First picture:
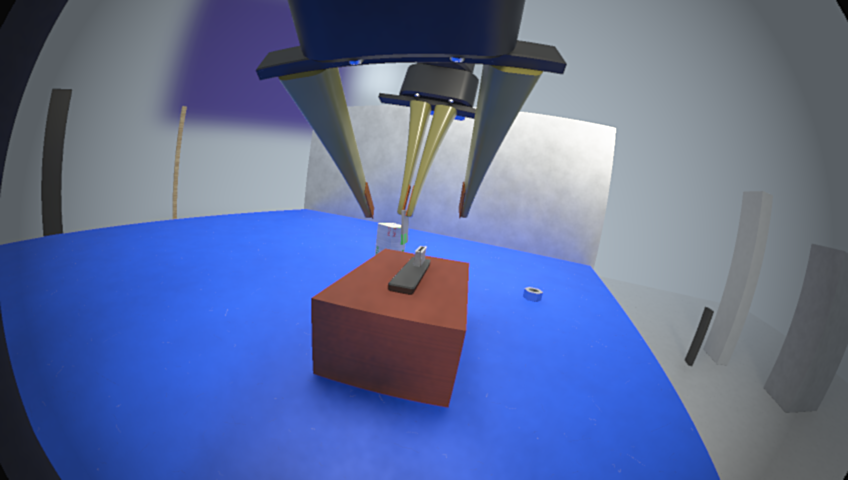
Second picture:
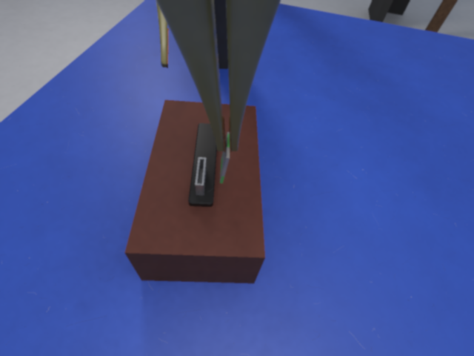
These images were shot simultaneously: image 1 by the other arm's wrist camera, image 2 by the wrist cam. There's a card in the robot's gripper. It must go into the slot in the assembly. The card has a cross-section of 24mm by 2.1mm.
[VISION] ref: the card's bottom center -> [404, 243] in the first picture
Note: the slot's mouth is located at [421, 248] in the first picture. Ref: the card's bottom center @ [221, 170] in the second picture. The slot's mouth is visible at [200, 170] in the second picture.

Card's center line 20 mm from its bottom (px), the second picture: [225, 155]
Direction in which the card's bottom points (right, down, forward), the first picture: [-0.04, 0.99, 0.13]
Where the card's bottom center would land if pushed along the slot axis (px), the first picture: [404, 245]
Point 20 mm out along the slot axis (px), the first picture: [424, 228]
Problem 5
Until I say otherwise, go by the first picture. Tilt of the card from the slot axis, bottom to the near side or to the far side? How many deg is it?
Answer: Near side, 4°
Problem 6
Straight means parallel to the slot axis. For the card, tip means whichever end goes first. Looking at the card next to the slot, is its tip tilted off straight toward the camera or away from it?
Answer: Its tip is tilted off toward the camera.
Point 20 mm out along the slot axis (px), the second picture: [200, 153]
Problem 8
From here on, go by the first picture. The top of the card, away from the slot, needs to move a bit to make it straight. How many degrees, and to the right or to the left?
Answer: 6° to the right
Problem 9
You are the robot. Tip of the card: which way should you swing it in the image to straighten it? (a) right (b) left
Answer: b
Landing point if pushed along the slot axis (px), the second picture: [221, 172]
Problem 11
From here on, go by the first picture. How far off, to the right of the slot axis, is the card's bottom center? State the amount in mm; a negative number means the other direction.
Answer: -16
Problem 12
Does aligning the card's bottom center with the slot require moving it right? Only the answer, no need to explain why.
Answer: Yes
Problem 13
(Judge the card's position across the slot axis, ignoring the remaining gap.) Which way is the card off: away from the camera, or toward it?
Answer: away
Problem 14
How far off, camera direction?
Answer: 3 mm too far from the camera.
